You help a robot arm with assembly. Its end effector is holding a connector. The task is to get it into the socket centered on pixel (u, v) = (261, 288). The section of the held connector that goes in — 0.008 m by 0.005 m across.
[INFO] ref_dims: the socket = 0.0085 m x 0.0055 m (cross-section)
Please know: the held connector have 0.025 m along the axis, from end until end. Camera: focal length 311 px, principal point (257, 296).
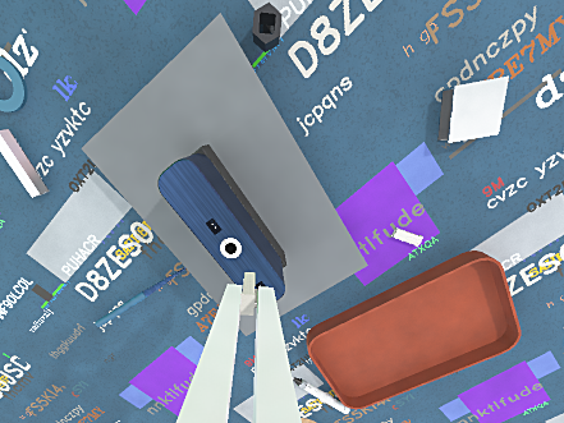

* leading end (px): (249, 279)
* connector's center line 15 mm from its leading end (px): (248, 293)
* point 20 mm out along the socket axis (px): (261, 304)
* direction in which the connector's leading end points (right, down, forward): [0.01, -0.45, 0.89]
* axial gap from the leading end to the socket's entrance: 38.3 mm
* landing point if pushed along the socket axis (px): (251, 251)
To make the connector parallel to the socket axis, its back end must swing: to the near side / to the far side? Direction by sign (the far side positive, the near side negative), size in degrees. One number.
1
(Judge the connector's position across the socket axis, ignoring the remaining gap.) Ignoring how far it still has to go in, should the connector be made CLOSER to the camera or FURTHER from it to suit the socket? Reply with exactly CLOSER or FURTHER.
FURTHER
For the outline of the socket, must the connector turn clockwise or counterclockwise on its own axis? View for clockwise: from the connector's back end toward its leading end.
counterclockwise
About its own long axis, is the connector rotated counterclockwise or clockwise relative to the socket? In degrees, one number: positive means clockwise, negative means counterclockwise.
40
